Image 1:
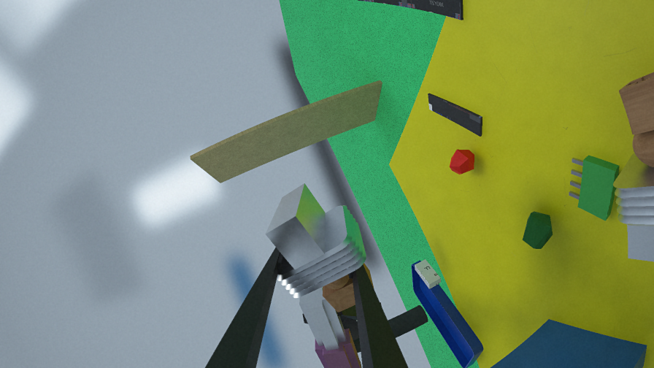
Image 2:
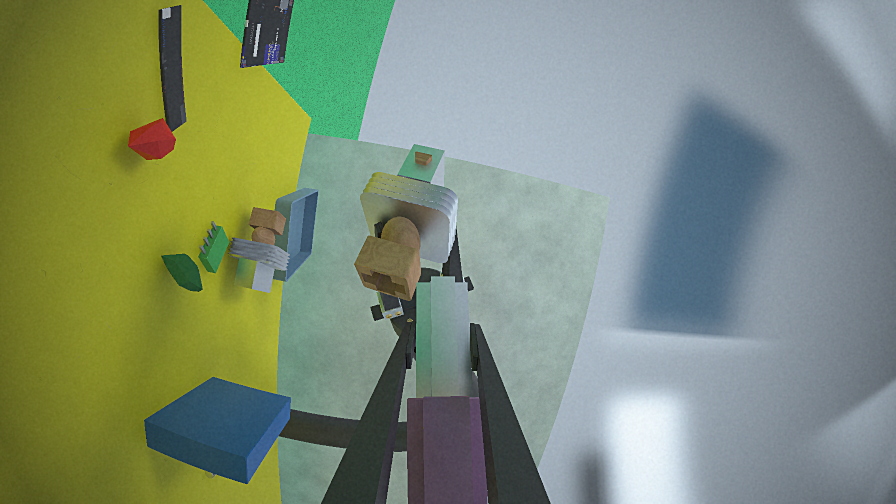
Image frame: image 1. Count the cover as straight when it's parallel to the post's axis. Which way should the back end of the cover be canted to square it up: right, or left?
It should be canted right.
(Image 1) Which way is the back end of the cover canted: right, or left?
It's canted left.
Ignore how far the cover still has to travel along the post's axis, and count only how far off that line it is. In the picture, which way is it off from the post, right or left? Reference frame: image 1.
right
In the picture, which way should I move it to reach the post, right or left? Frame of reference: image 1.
left
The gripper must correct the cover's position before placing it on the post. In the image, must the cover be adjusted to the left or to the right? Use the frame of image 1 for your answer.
To the left
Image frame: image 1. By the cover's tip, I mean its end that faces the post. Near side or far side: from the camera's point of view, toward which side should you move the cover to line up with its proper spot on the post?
Far side
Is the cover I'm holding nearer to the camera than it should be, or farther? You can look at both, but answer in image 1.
It's nearer than it should be.
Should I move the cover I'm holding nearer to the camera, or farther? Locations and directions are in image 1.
I should move it farther.
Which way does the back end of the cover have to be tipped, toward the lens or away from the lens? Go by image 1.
Toward the lens
